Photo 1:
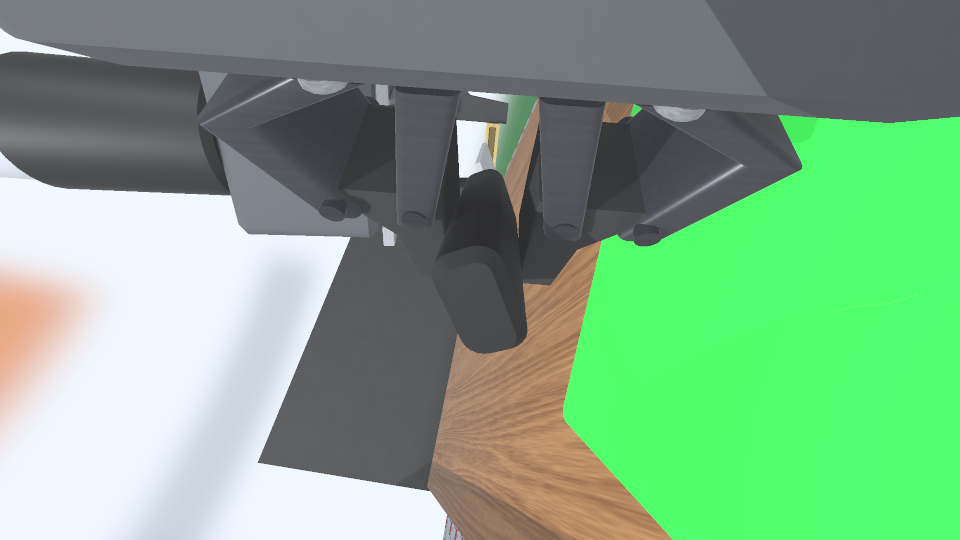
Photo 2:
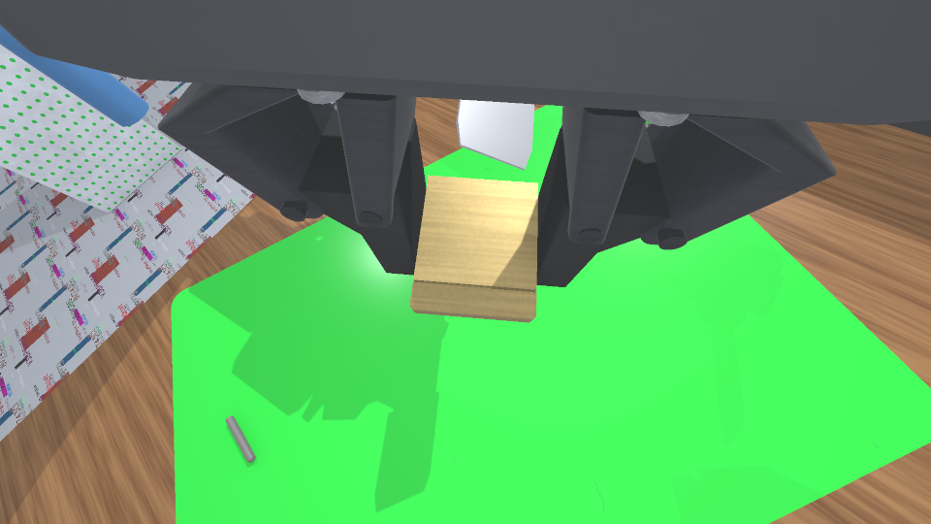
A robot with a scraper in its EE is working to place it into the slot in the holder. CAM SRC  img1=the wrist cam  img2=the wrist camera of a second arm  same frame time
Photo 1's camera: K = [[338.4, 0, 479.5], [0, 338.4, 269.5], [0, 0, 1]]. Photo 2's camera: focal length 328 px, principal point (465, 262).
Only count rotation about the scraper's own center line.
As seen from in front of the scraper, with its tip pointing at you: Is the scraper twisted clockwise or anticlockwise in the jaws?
clockwise
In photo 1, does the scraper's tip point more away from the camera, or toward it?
away
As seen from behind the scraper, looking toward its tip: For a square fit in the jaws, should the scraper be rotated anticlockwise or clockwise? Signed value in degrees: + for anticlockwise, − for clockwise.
-23.4
